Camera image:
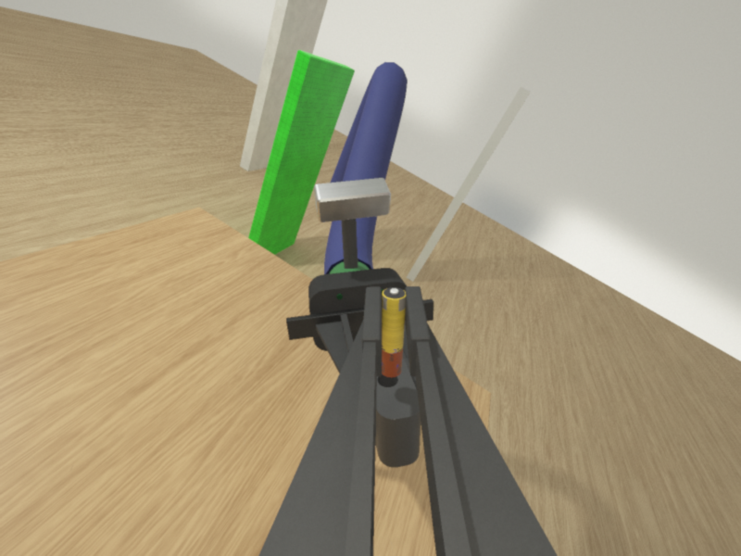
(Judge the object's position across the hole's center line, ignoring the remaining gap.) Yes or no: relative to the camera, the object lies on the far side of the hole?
No
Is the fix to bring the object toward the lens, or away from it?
Away from the lens, 8 mm.
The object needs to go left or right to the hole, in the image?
Left
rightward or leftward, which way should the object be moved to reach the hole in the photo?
leftward
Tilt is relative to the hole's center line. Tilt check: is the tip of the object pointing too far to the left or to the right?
left
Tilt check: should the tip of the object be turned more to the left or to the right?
right
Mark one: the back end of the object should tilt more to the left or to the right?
left
